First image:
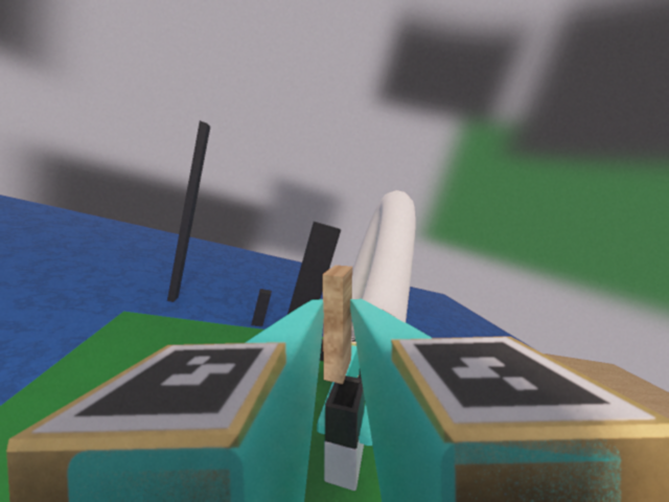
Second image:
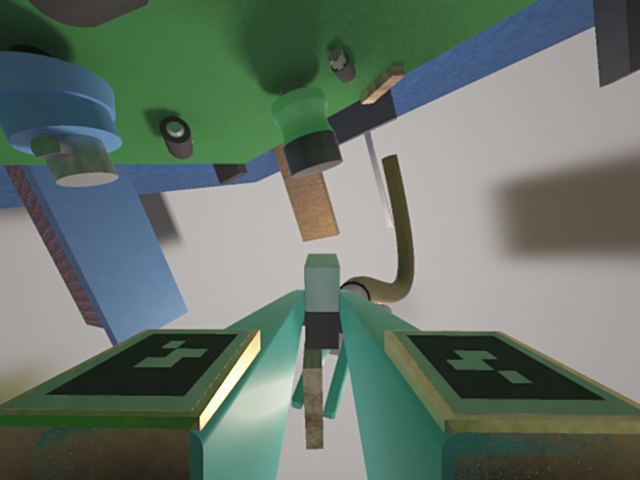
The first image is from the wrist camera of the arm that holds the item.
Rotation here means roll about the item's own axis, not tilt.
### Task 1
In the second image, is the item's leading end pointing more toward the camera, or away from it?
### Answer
toward
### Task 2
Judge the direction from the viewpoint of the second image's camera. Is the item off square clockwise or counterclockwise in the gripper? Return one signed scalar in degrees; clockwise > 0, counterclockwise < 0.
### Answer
-17
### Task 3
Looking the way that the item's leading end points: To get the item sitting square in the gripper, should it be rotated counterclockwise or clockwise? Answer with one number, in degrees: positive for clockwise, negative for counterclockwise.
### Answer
-17
